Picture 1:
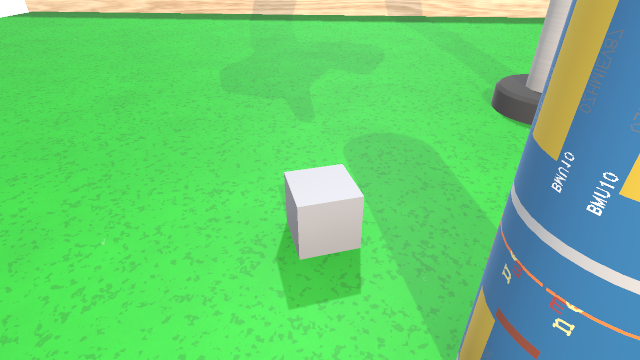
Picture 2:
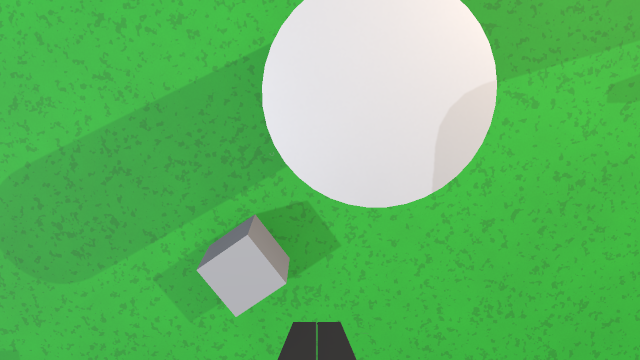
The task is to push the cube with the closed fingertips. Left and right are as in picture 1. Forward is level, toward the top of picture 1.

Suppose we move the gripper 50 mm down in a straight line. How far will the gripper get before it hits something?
All the way
